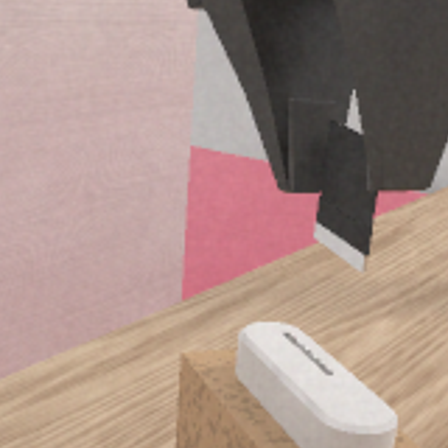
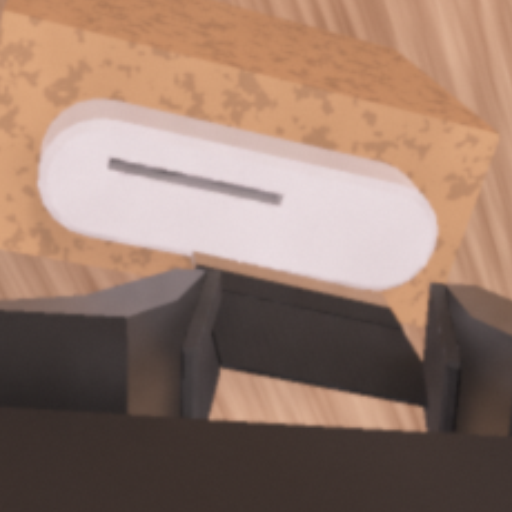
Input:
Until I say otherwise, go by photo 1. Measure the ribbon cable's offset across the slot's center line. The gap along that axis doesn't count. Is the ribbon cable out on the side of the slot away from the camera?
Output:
No

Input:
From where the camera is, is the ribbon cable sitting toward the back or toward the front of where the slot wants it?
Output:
front

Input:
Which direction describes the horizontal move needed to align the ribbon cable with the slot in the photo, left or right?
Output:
Left
